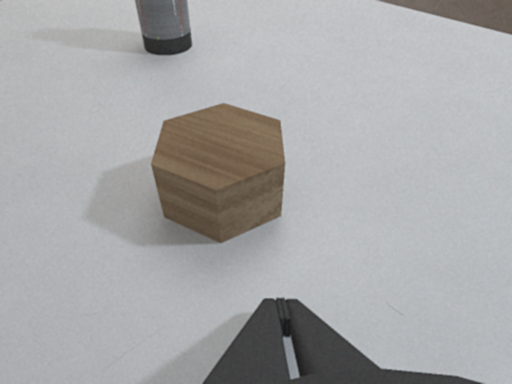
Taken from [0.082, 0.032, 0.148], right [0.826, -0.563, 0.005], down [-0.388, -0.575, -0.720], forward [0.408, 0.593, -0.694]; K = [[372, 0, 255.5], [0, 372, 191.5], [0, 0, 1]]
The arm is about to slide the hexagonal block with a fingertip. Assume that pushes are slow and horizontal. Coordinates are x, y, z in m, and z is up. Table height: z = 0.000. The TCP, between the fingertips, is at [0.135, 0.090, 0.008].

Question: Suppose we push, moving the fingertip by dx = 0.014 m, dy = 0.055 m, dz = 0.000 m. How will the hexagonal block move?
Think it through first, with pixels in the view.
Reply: The push goes from [280, 305] to [236, 210].
In the view, it goes mostly up.
The center of mass is at [222, 168]. Projected to the push's height, it's at [223, 183].
The push's line passes through the center of mass.
Pushing up, through the center of mass, slides it with almost no turn.
Answer: It slides along with almost no turn.
